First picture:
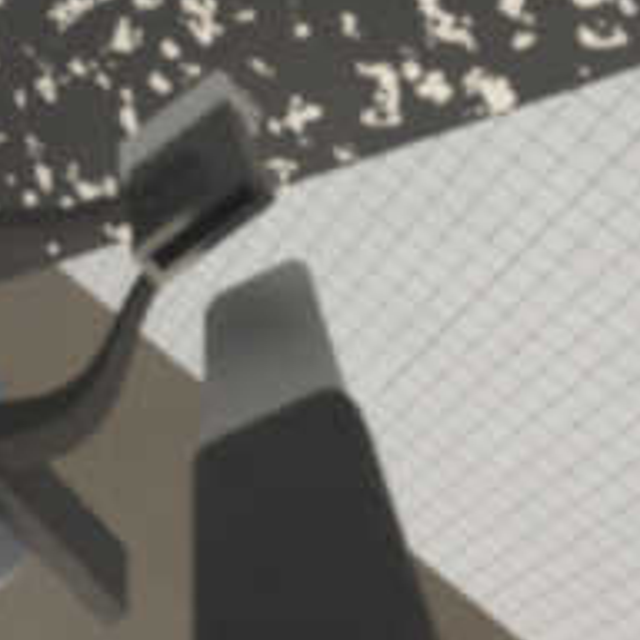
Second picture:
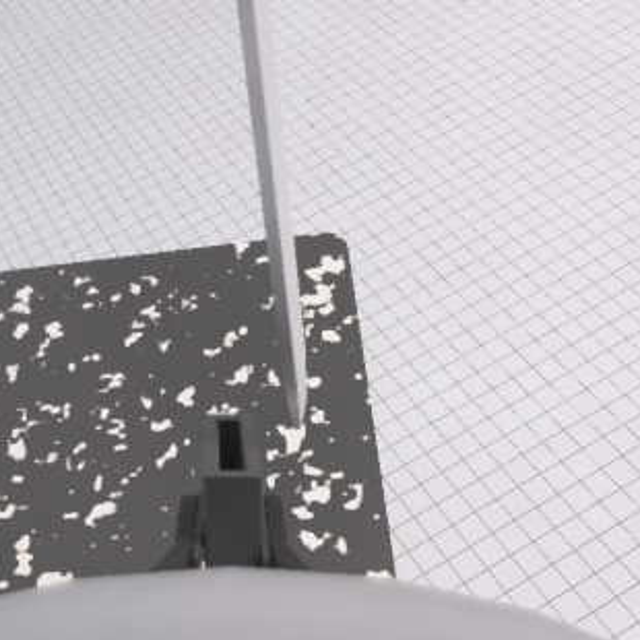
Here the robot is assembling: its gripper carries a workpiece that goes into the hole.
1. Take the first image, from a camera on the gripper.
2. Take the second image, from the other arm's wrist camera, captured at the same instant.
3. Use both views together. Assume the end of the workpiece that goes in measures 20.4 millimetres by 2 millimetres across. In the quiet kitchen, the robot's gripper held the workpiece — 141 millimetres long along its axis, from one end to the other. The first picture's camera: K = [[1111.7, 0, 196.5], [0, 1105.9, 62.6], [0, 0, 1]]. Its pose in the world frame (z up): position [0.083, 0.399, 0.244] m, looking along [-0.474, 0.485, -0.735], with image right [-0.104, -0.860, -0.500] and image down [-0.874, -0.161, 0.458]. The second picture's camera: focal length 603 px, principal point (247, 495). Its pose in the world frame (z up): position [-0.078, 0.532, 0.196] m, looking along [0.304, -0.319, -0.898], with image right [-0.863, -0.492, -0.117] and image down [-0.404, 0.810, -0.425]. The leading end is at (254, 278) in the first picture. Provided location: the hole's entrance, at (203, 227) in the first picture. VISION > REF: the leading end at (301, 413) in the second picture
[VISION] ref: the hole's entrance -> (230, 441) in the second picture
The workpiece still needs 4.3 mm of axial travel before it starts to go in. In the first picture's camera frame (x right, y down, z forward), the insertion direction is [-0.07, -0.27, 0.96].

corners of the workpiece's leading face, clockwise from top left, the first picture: (215, 294), (291, 257), (293, 262), (217, 298)
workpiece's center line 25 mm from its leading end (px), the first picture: (262, 329)
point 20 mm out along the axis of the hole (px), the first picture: (212, 277)
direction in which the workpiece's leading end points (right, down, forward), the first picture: [0.00, -0.14, 0.99]
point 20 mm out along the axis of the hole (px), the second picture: (230, 323)
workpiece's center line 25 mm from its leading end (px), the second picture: (283, 260)
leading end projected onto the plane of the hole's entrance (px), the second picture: (299, 436)
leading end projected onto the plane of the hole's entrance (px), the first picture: (251, 267)

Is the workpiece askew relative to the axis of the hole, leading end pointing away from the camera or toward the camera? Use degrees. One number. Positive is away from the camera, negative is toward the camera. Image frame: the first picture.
9

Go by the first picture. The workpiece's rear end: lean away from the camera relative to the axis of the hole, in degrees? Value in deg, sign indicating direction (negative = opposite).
-9

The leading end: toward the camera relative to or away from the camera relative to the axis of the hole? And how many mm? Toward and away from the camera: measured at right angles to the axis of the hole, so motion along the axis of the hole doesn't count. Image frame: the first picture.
away, 10.2 mm

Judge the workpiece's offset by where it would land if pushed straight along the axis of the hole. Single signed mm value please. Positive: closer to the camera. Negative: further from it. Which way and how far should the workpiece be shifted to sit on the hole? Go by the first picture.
10.2

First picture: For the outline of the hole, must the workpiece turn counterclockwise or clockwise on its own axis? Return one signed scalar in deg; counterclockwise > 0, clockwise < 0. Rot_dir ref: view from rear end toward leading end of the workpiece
11

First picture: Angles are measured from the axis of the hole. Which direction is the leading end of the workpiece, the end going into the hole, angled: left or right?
right
